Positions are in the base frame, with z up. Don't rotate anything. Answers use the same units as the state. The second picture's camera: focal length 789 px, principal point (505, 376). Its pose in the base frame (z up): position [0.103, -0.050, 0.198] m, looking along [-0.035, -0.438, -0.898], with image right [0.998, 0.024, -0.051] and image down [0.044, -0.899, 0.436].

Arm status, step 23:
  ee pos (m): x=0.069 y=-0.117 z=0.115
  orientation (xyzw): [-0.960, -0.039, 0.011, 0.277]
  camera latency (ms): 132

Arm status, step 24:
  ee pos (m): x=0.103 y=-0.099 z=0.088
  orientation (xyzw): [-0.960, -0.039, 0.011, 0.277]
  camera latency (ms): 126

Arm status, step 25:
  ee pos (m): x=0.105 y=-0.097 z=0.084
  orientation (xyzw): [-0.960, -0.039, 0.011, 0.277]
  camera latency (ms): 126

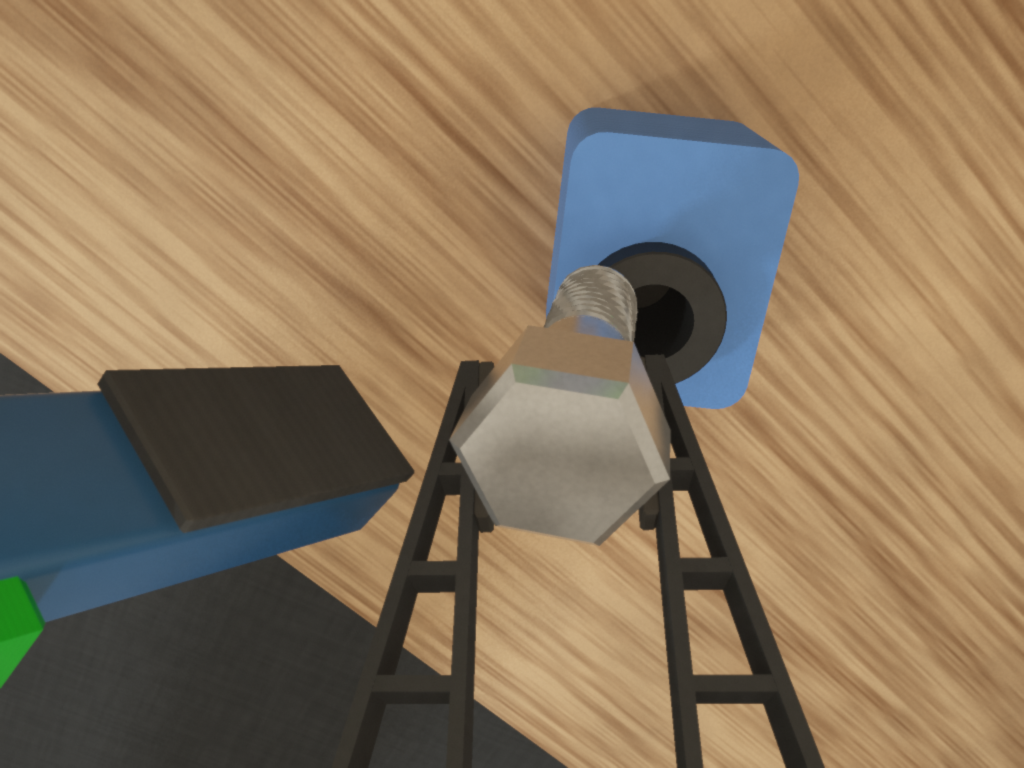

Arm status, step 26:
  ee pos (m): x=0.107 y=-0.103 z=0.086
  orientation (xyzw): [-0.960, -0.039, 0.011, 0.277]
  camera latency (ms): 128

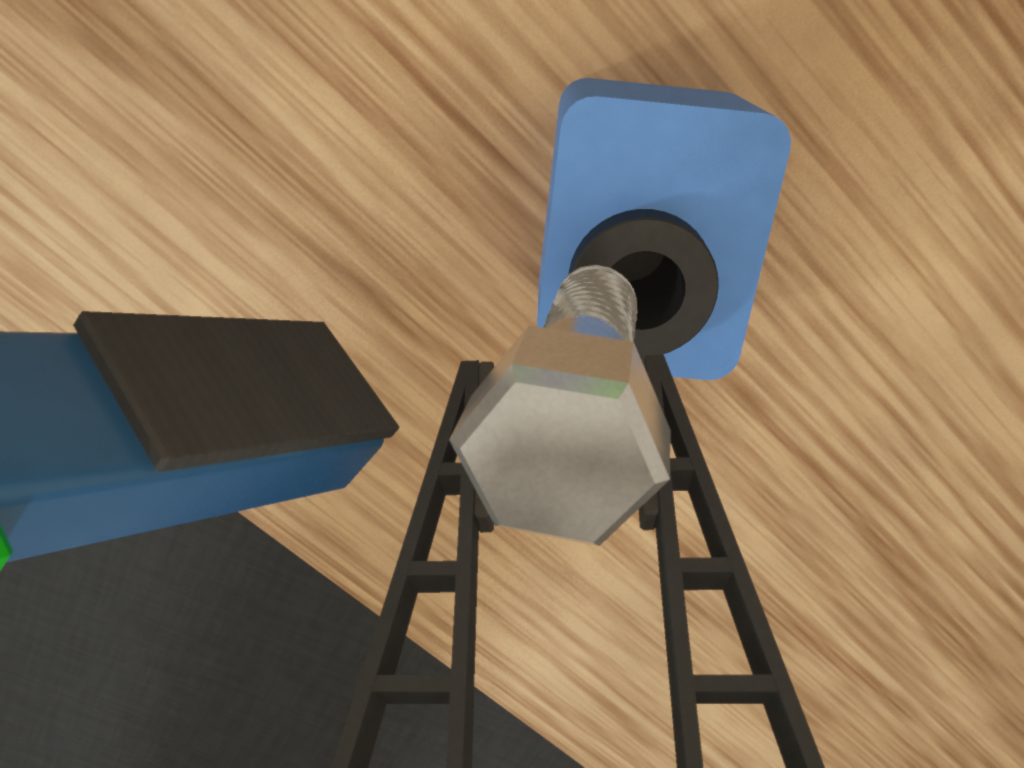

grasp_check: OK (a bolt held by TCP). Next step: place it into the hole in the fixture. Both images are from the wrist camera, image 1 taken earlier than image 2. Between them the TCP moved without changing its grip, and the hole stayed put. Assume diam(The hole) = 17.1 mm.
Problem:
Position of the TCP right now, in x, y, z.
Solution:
x=0.107 y=-0.103 z=0.086
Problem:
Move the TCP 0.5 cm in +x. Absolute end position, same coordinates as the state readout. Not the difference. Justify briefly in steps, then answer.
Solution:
Now at x=0.107 y=-0.103 z=0.086
Move by x=0.005 y=0.000 z=0.000
x: 0.107 + 0.005 = 0.112
y: -0.103 + 0.000 = -0.103
z: 0.086 + 0.000 = 0.086
Answer: x=0.112 y=-0.103 z=0.086
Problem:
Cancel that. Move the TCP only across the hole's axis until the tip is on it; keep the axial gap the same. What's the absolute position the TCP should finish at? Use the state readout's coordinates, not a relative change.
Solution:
x=0.117 y=-0.104 z=0.086
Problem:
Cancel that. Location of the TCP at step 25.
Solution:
x=0.105 y=-0.097 z=0.084
